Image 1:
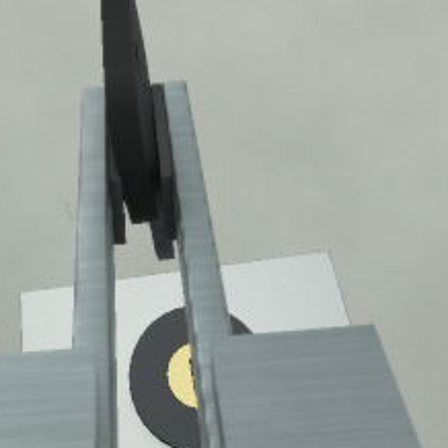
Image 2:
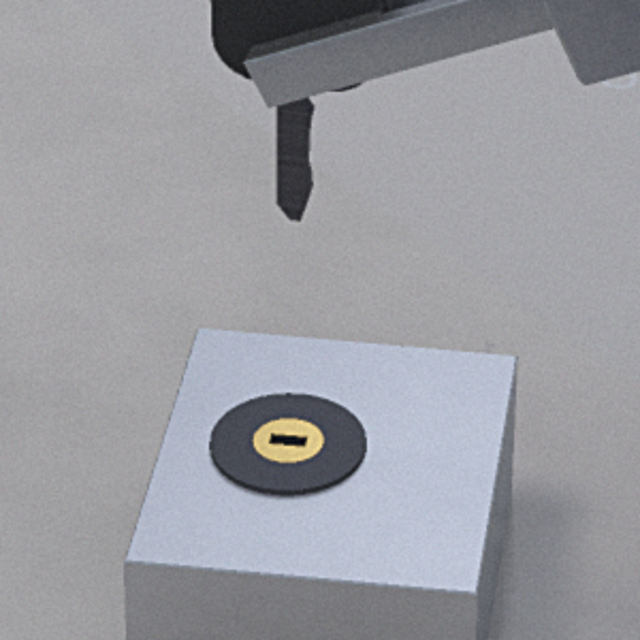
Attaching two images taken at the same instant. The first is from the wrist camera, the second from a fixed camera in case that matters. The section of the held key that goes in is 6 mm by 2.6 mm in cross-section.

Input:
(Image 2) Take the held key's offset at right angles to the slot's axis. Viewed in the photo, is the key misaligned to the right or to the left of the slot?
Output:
Right
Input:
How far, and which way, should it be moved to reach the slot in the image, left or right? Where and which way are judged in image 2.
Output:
1.3 mm left
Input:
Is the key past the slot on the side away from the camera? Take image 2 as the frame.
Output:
No
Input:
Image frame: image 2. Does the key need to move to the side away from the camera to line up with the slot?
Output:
Yes
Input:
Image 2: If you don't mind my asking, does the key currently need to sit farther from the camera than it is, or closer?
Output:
farther
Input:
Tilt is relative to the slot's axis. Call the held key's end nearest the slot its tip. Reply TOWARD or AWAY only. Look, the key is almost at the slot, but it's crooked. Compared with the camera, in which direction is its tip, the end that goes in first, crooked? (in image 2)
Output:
AWAY
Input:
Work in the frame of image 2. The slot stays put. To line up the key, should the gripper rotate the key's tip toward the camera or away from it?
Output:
Rotate the tip 6° toward the camera.
